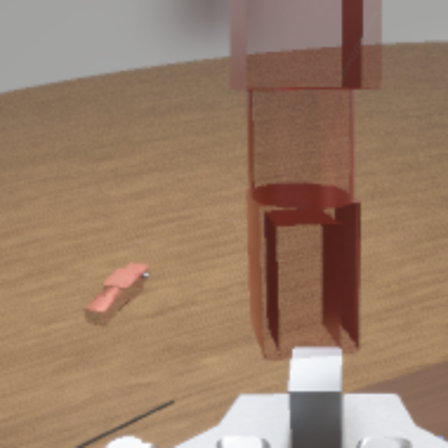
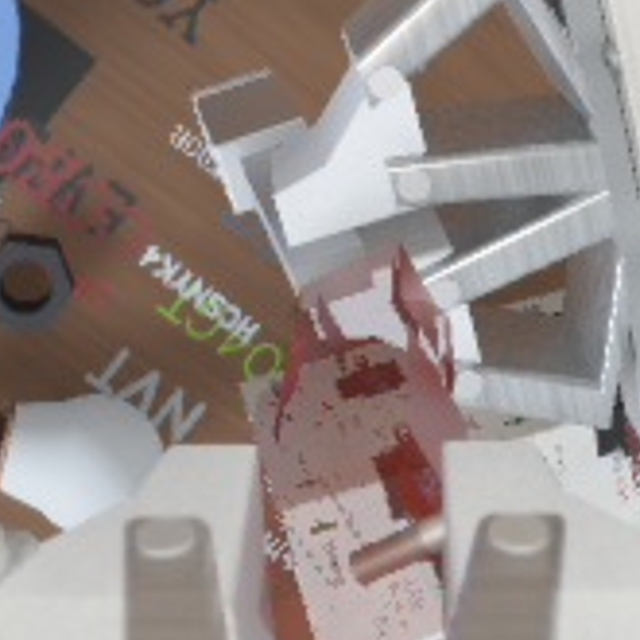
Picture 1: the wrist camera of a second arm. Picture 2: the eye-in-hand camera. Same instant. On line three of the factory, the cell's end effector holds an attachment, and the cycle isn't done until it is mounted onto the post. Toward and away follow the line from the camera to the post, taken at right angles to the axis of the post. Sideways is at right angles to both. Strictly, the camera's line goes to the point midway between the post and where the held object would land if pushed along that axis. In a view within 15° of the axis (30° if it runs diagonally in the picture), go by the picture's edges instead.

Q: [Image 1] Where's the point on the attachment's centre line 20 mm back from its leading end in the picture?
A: (300, 179)
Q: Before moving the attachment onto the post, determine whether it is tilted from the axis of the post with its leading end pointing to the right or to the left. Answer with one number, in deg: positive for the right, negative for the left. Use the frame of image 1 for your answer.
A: -1
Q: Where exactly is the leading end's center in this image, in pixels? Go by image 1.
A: (302, 338)
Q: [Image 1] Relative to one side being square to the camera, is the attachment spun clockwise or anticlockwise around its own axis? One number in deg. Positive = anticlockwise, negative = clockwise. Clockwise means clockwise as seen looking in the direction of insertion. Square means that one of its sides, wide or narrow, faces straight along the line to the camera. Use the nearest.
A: +10
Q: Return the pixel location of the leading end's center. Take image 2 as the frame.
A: (367, 296)
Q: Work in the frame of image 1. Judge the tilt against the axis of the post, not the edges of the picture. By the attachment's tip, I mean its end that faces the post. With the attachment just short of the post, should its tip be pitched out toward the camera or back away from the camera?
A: Back away from the camera
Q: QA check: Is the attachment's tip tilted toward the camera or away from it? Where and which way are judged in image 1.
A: The tip is tilted 13° toward the camera.
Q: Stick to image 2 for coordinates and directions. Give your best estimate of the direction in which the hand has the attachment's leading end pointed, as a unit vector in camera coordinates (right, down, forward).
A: [-0.01, -0.52, 0.85]
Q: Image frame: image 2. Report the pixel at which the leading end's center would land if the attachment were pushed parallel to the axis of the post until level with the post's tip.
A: (357, 279)
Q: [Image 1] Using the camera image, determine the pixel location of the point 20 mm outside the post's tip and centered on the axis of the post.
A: (312, 232)
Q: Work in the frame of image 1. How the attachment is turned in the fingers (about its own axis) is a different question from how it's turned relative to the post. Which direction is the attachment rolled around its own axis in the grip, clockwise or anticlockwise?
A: Anticlockwise
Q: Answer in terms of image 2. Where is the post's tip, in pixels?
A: (333, 277)
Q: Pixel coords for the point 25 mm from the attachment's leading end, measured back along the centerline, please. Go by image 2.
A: (364, 383)
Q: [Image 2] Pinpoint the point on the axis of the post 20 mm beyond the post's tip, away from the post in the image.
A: (363, 330)
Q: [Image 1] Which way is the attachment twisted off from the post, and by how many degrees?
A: Counterclockwise, 14°
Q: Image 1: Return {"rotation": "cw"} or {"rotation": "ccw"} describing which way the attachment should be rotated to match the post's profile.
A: {"rotation": "cw"}
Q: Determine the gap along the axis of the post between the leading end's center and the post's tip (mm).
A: 7 mm
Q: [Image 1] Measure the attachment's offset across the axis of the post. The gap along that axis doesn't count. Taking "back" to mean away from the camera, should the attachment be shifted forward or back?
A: back
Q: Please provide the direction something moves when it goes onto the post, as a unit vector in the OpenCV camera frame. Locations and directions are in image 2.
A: [-0.24, -0.46, 0.85]
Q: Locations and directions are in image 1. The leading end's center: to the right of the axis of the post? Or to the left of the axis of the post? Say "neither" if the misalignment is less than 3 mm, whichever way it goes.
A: neither
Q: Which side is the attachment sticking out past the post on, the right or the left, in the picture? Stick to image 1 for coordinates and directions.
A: left
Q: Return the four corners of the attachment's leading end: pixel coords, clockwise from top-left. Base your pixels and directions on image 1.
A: (249, 323), (333, 317), (361, 354), (265, 362)
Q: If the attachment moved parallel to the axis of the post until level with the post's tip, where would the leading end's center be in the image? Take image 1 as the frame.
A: (304, 382)
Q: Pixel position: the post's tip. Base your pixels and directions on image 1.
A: (315, 368)
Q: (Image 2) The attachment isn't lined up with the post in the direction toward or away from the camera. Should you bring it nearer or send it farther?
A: Nearer
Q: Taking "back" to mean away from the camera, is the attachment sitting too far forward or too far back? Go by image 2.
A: too far back
